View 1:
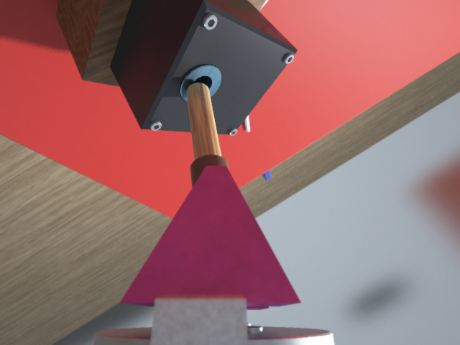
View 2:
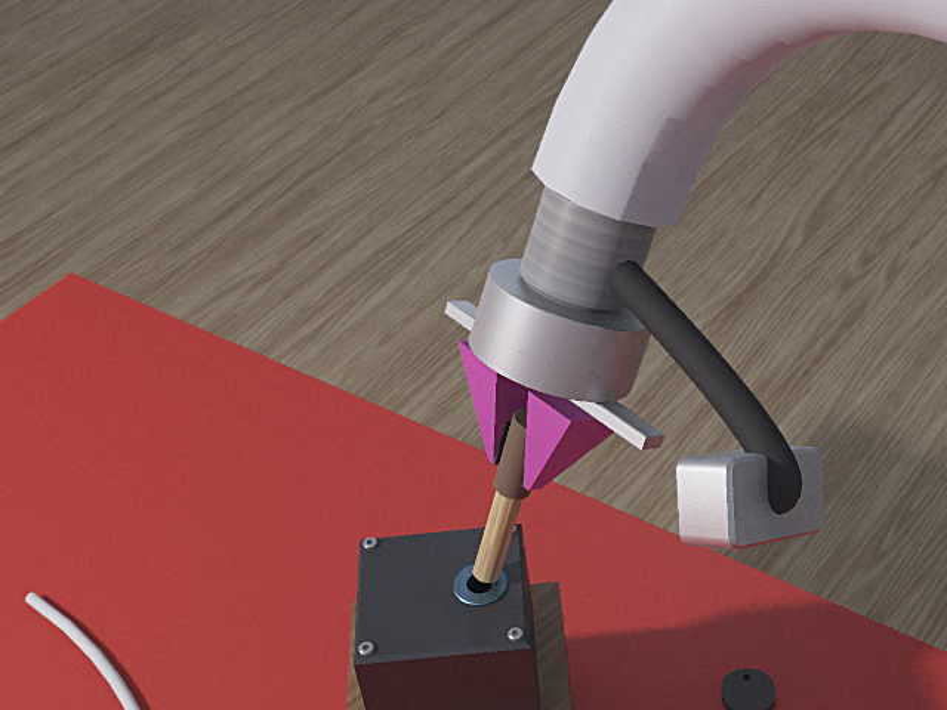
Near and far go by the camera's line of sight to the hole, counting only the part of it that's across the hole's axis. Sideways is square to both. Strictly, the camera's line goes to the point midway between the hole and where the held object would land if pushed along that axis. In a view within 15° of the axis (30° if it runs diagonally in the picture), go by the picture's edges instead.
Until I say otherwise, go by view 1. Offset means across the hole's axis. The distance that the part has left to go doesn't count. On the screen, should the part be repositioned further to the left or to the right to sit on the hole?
It should be repositioned further to the right.
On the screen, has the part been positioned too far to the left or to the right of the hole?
It has been positioned too far to the left.
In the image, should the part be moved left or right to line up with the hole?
Right
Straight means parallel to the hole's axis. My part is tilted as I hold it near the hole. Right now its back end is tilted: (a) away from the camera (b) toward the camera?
b
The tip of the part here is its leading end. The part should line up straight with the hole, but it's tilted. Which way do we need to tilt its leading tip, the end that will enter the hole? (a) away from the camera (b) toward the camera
b
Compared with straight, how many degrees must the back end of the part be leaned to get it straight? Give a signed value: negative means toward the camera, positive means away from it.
+13.2°
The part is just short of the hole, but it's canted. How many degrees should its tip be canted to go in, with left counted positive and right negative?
+16.2°
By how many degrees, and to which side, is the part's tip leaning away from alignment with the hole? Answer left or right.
16.2 degrees, right
